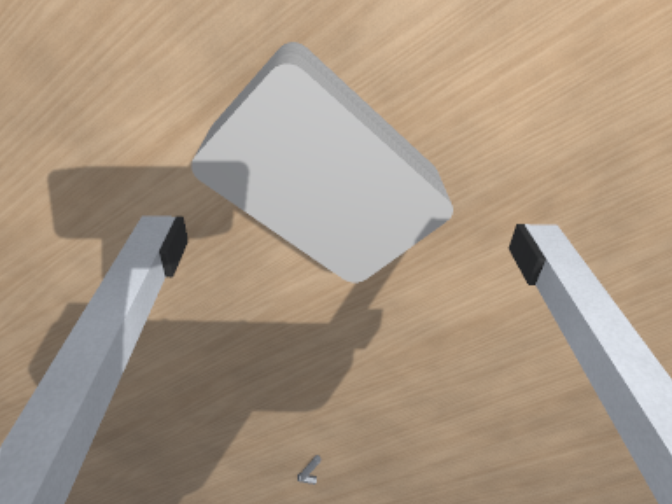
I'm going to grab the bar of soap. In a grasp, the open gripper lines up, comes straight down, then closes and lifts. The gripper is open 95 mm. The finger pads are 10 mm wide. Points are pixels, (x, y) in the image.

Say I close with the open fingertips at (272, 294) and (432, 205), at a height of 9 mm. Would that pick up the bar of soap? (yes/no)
no
